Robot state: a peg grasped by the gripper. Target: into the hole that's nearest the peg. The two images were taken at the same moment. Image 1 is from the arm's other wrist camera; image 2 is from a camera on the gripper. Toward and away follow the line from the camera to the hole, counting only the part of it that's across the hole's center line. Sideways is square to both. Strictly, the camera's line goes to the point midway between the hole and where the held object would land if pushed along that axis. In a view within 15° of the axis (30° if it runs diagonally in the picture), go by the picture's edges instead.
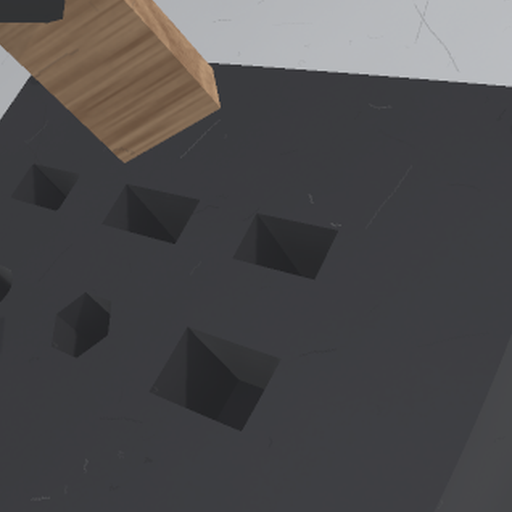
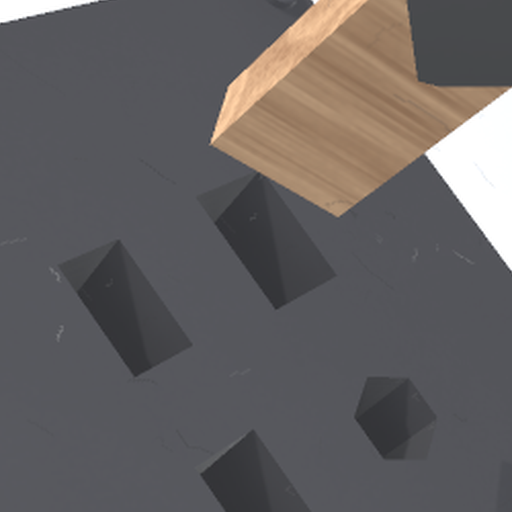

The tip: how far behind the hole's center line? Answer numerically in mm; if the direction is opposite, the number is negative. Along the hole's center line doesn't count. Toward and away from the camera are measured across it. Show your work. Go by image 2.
Image 2: tip at x=282, y=153, hole at x=126, y=306
Image 1: tip at x=170, y=117, hole at x=284, y=245
Let g be the gap along the axis, d the offset away from image 2's camera, and s the offset to the right in image 2
s ≈ 1.8 mm
In image 2 it looks 19.9 mm out along the axis: 0.57 g + 0.82 d - 0.01 s = 19.9
In image 1 it looks 21.1 mm out along the axis: 0.64 g - 0.62 d + 0.46 s = 21.1
Solving: g = 33.0 mm, d = 1.4 mm
Final answer: 1.4

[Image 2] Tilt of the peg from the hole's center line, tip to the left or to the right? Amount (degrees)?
6 deg left

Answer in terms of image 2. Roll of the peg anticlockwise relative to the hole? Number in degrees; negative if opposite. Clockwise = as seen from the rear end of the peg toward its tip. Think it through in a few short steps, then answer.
Across its tip, its midline runs from x=218, y=115 to x=342, y=188
Matched to the hole, that would run from x=243, y=90 to x=321, y=216
So it's rolled about 39° anticlockwise
Final answer: 39
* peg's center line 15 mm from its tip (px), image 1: x=96, y=40
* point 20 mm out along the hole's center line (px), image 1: x=228, y=167
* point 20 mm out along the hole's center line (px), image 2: x=202, y=217
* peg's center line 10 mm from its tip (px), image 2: x=343, y=102
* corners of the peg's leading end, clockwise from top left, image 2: x=227, y=87, x=348, y=160, x=336, y=218, x=208, y=145
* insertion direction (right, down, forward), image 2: [-0.59, 0.51, 0.63]
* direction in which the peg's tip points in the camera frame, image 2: [-0.66, 0.44, 0.60]
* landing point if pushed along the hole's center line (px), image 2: x=145, y=308
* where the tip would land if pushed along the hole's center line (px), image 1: x=272, y=253
